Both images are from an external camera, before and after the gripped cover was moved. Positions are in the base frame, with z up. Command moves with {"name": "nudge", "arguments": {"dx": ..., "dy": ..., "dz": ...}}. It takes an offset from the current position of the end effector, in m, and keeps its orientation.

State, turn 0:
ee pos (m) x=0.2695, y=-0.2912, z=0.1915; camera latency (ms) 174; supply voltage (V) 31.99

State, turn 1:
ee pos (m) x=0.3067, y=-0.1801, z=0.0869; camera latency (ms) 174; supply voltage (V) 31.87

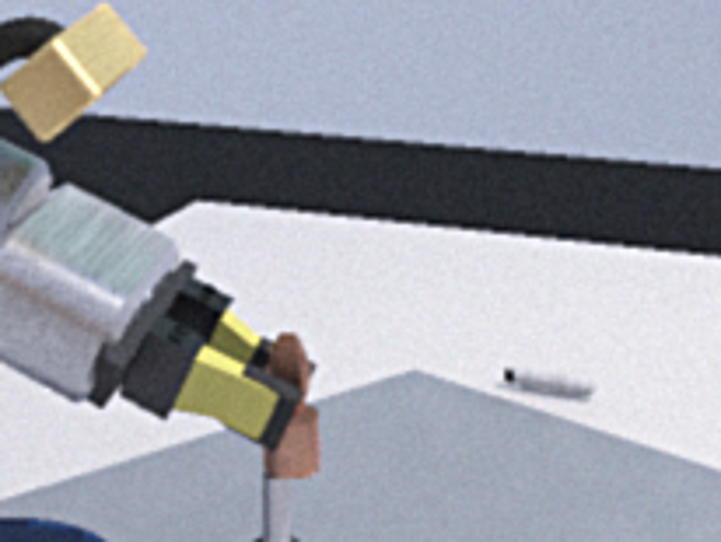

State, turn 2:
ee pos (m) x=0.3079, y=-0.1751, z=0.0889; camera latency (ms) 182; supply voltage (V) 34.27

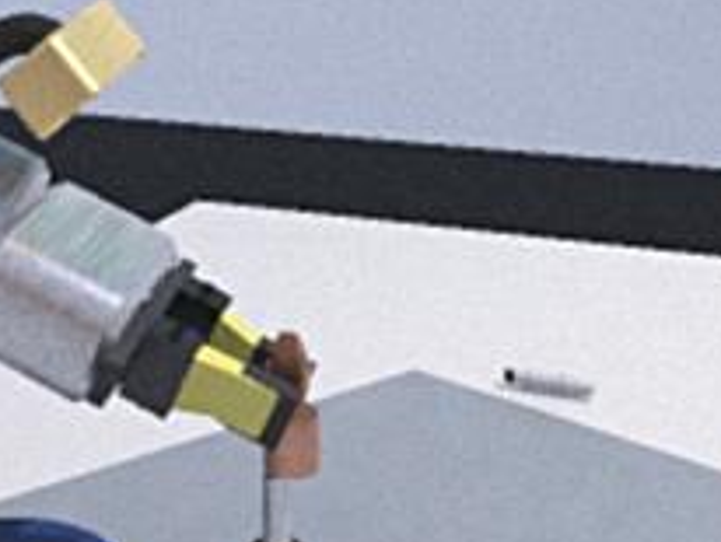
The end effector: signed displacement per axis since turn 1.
x=0.0012, y=0.0050, z=0.0020

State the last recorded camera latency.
182 ms
